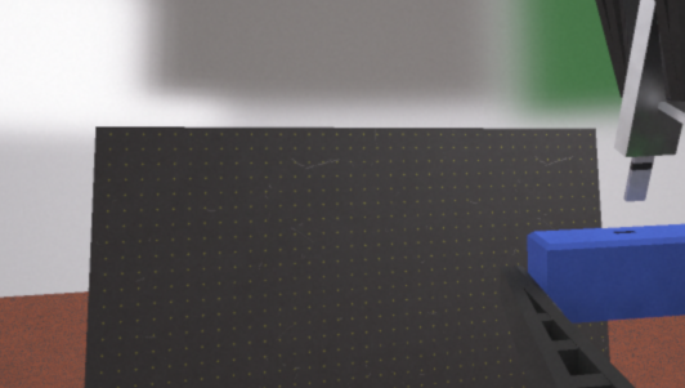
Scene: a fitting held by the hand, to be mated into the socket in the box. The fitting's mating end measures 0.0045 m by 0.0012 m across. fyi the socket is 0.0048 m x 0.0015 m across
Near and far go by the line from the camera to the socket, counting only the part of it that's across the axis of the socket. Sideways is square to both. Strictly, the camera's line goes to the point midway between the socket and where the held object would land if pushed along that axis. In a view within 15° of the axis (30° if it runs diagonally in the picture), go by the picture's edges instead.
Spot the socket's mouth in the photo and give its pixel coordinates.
(624, 232)

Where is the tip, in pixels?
(634, 199)

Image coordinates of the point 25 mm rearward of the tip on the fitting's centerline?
(657, 88)

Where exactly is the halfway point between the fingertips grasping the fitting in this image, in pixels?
(666, 96)

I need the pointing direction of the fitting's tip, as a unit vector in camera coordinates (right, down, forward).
[0.00, 0.93, 0.38]

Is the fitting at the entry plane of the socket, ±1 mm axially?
no

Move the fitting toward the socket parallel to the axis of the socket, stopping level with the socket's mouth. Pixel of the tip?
(634, 229)

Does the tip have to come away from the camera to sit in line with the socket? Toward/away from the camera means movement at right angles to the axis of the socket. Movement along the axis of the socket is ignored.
no

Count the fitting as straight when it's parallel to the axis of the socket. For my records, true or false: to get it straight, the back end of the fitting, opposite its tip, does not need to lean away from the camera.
False

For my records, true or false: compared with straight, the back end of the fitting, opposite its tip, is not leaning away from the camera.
True

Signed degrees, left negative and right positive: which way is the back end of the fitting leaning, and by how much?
+9°

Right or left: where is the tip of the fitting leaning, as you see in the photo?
left

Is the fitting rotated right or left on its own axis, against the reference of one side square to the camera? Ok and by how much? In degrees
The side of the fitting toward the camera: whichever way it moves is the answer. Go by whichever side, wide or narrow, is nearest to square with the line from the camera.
right, 35°
